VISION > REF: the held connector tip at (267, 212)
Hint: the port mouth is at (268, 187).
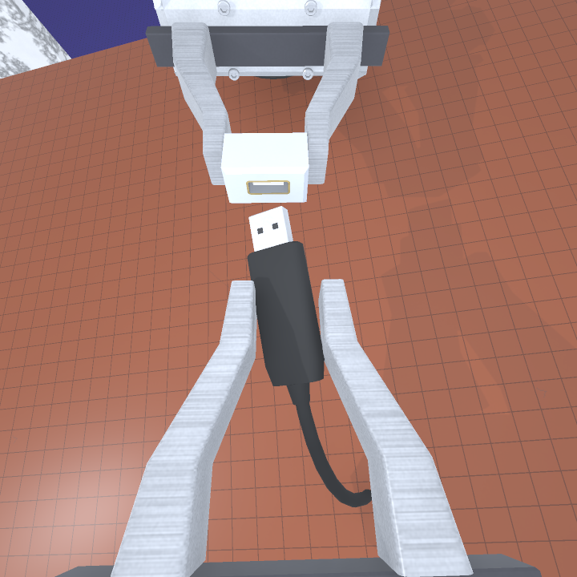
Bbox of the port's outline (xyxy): [247, 181, 288, 193]
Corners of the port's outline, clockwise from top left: (247, 182), (288, 181), (288, 192), (249, 193)
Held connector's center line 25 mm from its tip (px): (281, 289)
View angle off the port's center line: 47°
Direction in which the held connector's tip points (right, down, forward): [-0.18, -0.98, 0.13]
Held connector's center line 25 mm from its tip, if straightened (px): (266, 283)
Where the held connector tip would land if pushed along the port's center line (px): (268, 197)
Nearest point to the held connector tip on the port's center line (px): (268, 203)

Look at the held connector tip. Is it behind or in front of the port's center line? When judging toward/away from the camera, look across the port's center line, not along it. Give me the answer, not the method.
Behind

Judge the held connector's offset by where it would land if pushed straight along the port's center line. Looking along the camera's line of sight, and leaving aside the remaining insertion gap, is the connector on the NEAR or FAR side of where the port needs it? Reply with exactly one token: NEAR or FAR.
FAR

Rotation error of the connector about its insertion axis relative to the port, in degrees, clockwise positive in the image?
-25

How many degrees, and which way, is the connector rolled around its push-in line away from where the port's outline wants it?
25° counterclockwise.

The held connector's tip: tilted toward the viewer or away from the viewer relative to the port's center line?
Toward

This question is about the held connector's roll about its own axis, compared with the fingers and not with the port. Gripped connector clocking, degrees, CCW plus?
+24°

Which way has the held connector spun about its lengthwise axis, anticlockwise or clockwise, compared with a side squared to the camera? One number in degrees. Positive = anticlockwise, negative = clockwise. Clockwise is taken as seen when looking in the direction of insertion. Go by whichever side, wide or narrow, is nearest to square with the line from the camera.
24

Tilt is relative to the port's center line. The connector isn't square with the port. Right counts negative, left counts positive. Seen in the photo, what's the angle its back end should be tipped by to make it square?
10°
